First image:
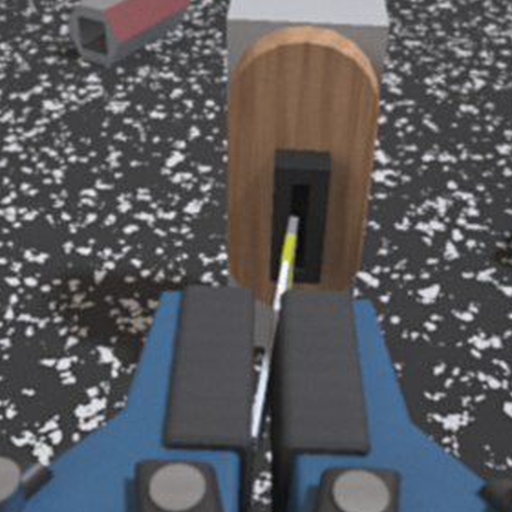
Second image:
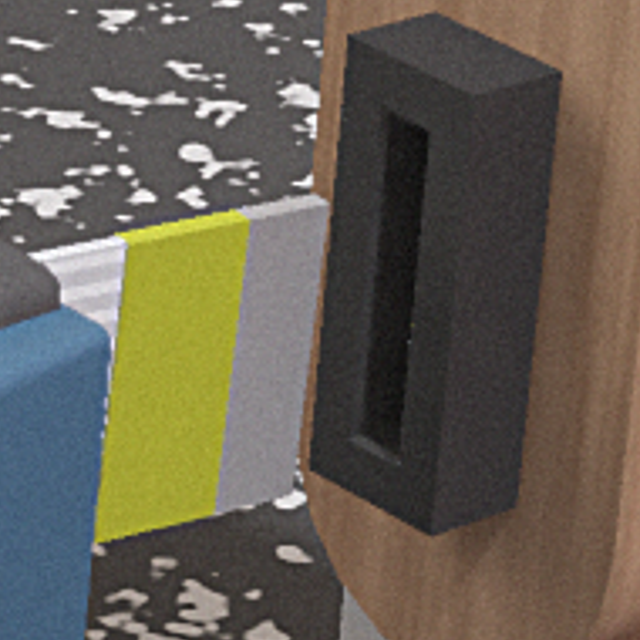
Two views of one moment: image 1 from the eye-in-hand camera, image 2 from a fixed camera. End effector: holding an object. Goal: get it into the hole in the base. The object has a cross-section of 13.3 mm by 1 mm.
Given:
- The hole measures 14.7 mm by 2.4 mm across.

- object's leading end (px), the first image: (290, 256)
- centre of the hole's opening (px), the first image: (298, 229)
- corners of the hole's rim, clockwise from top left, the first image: (292, 184), (310, 185), (303, 270), (287, 269)
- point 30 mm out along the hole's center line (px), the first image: (294, 387)
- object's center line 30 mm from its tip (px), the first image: (260, 418)
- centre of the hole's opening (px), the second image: (389, 287)
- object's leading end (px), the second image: (303, 345)
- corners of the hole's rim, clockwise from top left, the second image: (384, 113), (424, 133), (393, 457), (354, 436)
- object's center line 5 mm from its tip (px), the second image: (205, 367)
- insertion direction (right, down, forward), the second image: [0.69, -0.18, 0.70]
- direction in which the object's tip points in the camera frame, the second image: [0.75, -0.13, 0.65]
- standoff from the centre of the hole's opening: 3.7 mm
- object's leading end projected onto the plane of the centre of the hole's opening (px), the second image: (369, 324)
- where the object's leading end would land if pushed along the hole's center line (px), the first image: (291, 240)
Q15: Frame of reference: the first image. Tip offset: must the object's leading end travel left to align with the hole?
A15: no
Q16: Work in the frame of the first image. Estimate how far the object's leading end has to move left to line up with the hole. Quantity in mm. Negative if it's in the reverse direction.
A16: -1.0
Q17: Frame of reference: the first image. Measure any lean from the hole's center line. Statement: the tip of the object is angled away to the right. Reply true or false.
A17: true
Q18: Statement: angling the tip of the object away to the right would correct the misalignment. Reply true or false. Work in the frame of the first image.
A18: false
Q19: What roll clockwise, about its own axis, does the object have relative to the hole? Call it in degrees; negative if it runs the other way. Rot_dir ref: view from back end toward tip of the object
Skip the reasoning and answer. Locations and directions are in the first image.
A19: 1
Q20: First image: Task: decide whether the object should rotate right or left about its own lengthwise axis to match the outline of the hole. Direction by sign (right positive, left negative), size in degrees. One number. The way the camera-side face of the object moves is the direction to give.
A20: -1
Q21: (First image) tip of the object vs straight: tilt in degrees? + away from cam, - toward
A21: +2°
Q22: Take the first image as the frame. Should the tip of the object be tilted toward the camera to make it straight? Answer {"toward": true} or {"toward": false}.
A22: {"toward": true}
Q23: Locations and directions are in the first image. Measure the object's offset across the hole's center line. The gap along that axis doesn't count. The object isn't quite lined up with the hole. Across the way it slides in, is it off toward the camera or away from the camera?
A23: away
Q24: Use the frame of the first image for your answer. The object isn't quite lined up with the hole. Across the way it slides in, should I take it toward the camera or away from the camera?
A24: toward
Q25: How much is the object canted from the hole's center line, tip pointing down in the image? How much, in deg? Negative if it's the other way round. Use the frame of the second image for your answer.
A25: 4
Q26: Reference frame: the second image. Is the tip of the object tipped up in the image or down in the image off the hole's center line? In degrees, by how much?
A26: down, 4°
